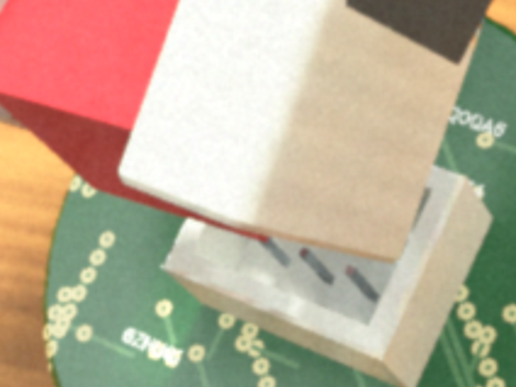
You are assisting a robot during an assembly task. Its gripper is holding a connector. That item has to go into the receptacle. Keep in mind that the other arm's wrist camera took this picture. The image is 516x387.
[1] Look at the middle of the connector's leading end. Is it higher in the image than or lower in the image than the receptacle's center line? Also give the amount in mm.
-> Higher, 3.7 mm
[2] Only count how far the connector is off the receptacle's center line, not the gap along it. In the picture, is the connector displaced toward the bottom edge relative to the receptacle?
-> No
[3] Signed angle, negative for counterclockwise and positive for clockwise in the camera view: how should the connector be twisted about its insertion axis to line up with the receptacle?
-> 4°
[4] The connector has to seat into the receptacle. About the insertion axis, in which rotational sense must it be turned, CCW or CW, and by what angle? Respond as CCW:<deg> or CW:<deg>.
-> CW:4
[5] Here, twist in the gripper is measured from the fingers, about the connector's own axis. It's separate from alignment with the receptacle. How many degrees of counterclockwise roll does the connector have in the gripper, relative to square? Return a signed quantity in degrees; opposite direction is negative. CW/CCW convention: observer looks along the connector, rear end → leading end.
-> +4
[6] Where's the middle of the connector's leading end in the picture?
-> (206, 152)
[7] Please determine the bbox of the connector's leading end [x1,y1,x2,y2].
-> [94, 67, 322, 244]
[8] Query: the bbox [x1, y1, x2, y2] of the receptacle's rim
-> [190, 125, 433, 326]
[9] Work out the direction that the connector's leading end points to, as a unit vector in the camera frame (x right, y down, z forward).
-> [0.34, 0.45, 0.82]
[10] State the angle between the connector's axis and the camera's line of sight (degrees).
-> 32°
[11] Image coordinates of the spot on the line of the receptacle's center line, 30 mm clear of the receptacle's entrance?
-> (164, 55)
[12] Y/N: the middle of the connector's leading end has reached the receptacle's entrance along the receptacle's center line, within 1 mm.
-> No
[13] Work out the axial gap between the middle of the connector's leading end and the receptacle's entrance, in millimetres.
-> 7.3 mm
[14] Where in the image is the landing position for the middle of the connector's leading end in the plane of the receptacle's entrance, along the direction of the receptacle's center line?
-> (239, 187)
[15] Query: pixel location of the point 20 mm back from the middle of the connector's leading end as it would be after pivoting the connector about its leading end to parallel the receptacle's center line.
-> (100, 38)
